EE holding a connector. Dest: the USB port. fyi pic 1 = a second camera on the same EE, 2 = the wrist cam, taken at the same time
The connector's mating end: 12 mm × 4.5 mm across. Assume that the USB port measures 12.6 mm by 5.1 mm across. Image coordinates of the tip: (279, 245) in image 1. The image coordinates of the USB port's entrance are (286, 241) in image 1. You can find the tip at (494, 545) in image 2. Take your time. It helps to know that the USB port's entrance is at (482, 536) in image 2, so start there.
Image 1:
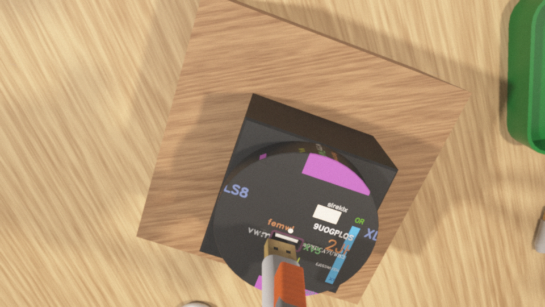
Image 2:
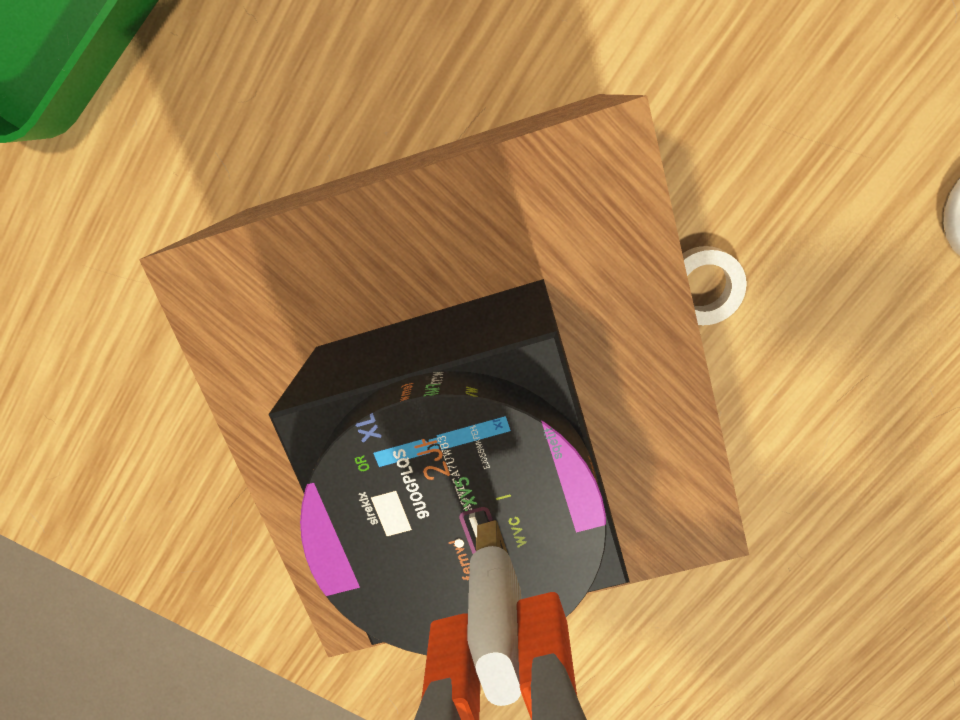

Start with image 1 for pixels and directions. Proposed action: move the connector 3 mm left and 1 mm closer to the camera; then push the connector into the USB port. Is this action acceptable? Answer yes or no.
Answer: No. That move goes the wrong way. Tilt the connector's tail end 2° left and 3° closer to the camera, pivoting on its tip. Shift the connector 3 mm right and 1 mm closer to the camera. Then push it straight in.
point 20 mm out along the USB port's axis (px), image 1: (286, 271)
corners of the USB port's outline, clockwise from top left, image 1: (273, 231), (302, 240), (298, 250), (269, 241)
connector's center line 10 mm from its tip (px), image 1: (280, 261)
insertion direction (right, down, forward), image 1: [0.02, -0.34, 0.94]
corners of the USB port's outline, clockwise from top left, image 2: (462, 515), (484, 509), (501, 557), (480, 562)
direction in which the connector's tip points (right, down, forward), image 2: [0.00, -0.28, 0.96]
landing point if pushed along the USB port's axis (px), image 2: (494, 541)
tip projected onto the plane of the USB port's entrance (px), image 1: (279, 243)
